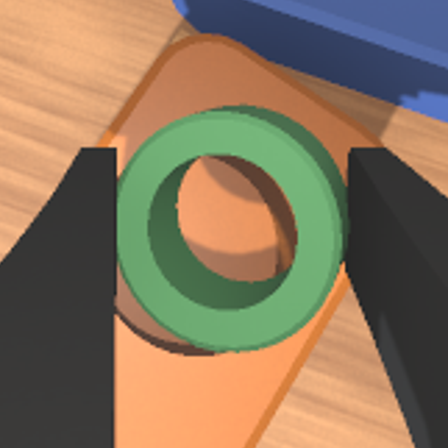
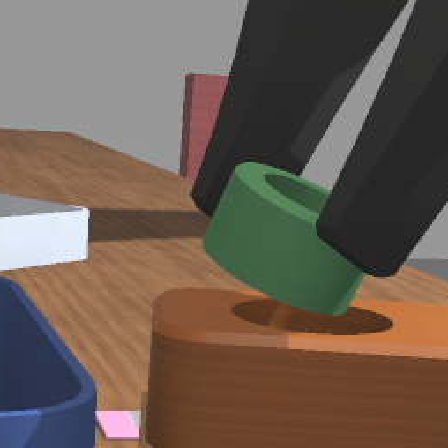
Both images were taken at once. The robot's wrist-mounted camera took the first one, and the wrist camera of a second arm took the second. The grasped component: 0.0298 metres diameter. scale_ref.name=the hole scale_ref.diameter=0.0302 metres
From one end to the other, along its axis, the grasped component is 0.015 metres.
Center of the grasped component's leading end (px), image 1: [243, 211]
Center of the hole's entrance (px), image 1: [195, 245]
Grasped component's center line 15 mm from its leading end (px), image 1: [221, 230]
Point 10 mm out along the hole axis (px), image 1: [201, 244]
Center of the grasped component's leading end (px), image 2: [275, 274]
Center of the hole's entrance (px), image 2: [311, 315]
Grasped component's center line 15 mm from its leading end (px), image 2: [310, 200]
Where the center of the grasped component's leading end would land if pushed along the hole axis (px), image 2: [271, 310]
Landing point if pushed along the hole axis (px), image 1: [237, 213]
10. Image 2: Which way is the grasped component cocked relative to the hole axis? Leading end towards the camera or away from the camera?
Away
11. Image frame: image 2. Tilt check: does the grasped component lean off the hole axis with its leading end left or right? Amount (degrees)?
Left, 20°
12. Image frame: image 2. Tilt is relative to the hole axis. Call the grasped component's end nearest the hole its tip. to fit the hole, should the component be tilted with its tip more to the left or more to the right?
right
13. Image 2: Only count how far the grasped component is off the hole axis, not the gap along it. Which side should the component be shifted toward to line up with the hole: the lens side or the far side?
the lens side
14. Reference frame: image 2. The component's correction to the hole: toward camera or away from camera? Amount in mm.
Toward camera, 2 mm.
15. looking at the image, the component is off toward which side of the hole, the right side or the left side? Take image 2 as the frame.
the left side
